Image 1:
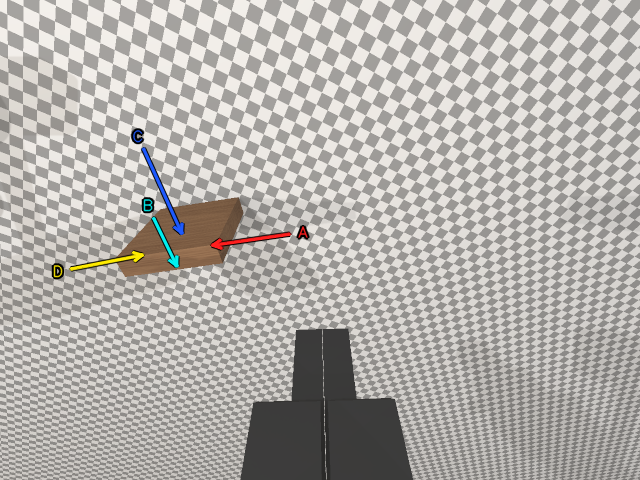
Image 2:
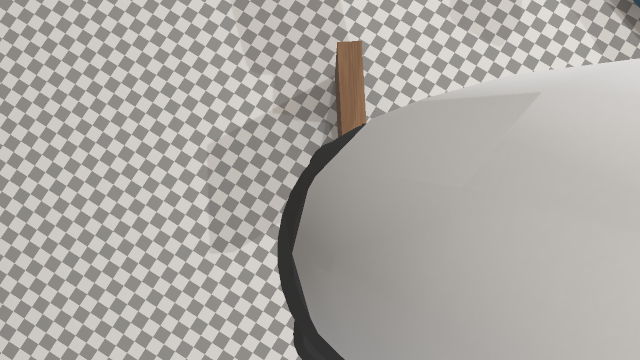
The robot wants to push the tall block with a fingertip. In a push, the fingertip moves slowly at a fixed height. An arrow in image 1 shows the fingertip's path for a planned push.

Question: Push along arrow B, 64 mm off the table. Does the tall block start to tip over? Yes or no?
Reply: Yes
